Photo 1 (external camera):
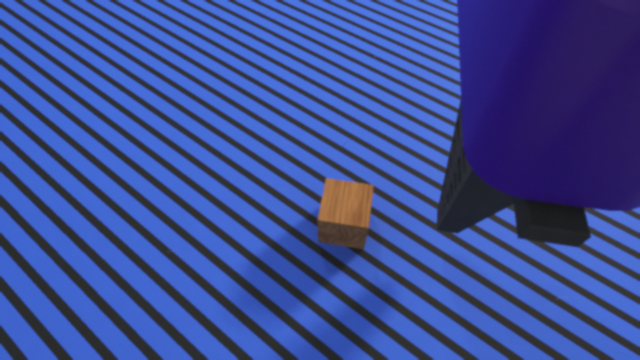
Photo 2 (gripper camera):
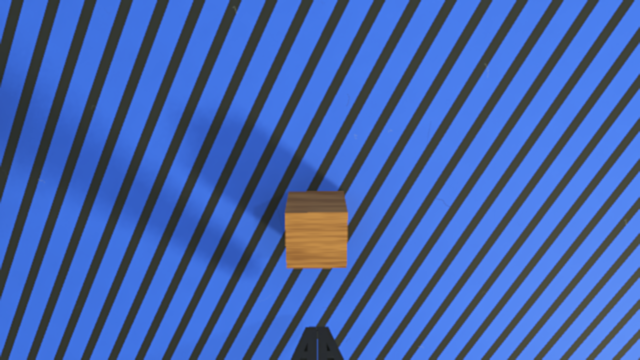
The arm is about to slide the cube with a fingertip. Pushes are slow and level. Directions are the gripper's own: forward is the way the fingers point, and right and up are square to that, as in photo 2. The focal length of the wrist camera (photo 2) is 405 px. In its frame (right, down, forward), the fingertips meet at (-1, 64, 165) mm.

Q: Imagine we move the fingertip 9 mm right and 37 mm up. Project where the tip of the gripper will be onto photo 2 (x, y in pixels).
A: (339, 254)

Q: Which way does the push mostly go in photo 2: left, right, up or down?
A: up

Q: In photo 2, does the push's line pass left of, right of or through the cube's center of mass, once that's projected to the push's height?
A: Right of it

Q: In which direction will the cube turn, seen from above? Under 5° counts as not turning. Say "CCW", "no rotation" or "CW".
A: CCW
